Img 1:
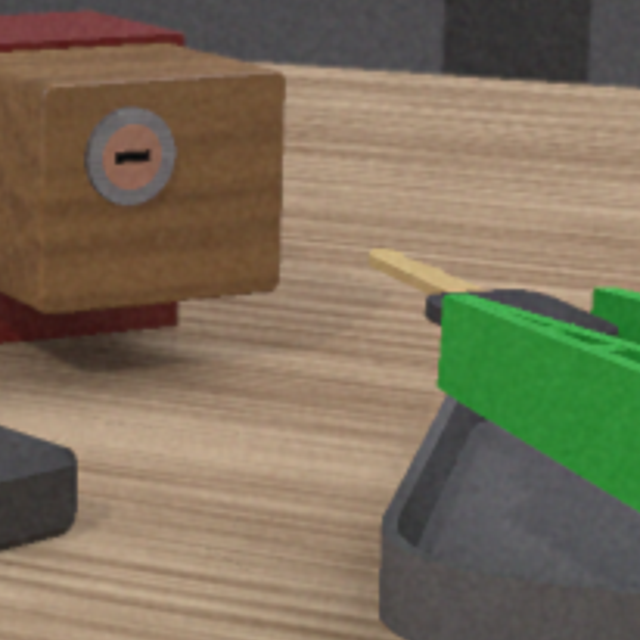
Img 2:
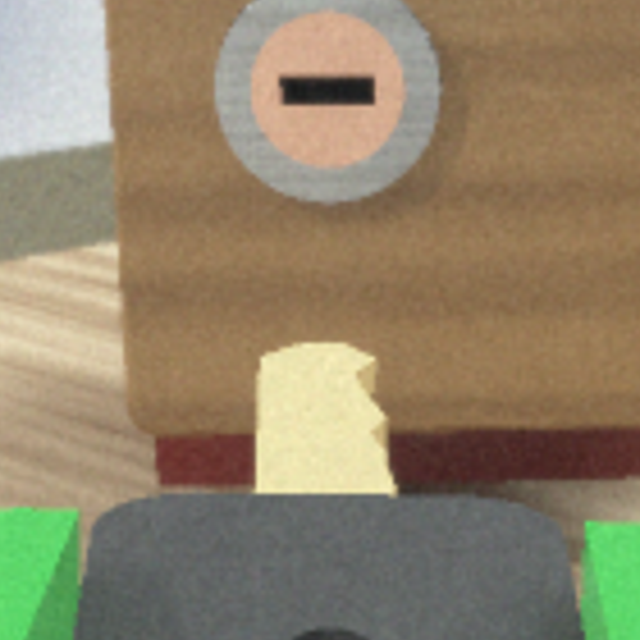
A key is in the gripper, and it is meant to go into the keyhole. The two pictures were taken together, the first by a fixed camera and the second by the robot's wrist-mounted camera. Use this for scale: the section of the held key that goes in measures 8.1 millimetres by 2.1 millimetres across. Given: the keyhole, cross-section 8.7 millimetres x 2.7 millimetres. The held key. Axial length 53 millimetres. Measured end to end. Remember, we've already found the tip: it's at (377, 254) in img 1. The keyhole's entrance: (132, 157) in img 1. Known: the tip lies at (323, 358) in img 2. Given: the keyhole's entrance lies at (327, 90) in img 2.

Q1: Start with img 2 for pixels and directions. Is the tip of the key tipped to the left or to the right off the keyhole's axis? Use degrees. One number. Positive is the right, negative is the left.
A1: -2
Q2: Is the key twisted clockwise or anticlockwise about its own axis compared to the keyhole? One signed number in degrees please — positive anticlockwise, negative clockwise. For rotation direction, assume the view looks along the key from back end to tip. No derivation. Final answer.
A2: -3
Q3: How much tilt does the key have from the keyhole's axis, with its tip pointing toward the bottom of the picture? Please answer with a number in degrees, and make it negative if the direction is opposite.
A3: -5
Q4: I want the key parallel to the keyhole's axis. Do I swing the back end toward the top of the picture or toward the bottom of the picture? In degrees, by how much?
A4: 5° up
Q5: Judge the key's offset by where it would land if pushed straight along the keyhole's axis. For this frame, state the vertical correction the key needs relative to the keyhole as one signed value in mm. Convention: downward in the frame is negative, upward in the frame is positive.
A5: +4 mm
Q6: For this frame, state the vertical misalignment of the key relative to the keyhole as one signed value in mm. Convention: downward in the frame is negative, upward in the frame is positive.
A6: -4 mm
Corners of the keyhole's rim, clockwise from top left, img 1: (114, 152), (150, 149), (150, 161), (114, 164)
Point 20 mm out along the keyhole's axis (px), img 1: (179, 172)
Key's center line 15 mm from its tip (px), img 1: (427, 278)
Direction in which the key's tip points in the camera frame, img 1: [-0.39, -0.23, 0.89]
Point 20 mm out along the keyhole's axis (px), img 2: (320, 126)
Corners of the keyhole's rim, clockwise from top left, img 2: (279, 76), (374, 74), (375, 104), (280, 105)
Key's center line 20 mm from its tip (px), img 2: (326, 469)
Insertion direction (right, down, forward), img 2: [-0.01, -0.36, 0.93]
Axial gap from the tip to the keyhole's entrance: 88 mm
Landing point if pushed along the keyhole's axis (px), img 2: (352, 130)
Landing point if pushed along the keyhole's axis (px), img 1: (141, 173)
